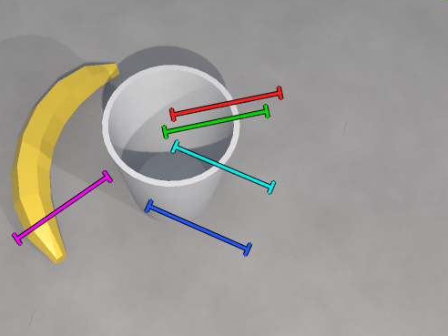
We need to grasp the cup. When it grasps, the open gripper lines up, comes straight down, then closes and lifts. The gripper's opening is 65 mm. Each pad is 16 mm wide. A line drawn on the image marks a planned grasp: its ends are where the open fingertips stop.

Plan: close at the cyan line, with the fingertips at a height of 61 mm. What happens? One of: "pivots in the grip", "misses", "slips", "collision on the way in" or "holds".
holds
